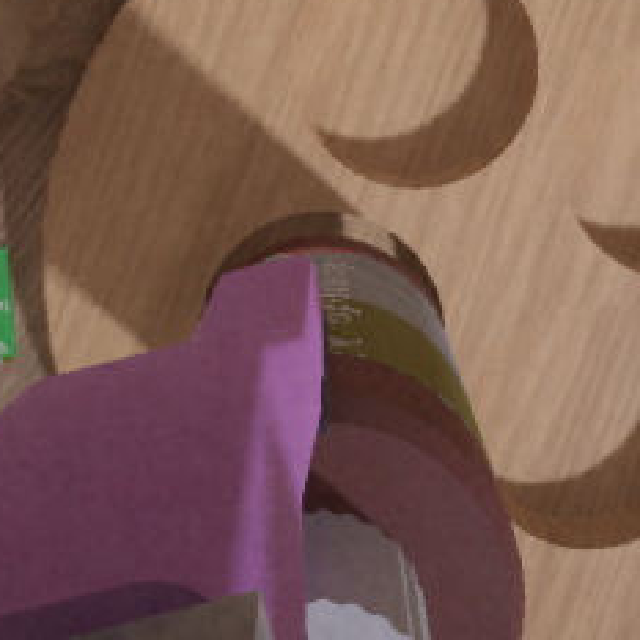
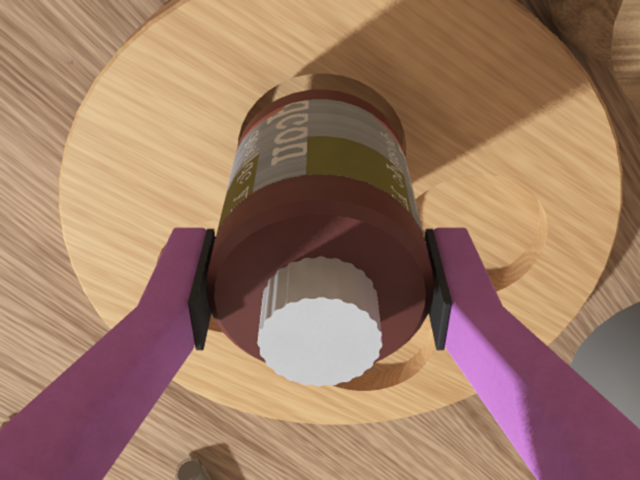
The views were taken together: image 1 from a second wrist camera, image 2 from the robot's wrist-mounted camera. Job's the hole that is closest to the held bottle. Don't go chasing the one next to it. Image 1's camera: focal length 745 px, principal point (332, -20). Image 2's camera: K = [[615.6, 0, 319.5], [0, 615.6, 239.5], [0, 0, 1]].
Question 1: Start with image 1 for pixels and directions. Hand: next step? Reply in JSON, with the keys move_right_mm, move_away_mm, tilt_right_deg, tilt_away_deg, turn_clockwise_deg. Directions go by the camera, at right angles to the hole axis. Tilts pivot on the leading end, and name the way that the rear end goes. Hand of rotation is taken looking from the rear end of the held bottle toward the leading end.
{"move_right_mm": 0.1, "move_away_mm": -0.6, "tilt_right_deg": 0, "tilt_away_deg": 0, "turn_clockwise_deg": 0}
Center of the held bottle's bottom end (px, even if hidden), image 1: (321, 356)
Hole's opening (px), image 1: (321, 334)
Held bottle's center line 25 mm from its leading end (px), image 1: (320, 437)
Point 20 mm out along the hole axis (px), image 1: (321, 390)
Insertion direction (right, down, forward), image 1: [-0.01, 0.00, 1.00]
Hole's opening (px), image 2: (321, 155)
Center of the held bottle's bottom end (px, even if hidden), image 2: (320, 166)
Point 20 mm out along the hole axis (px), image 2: (322, 190)
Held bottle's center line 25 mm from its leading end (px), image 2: (320, 215)
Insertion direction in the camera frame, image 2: [0.00, -0.58, 0.81]
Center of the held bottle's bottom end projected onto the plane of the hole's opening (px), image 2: (320, 154)
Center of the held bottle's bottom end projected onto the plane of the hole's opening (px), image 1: (321, 337)
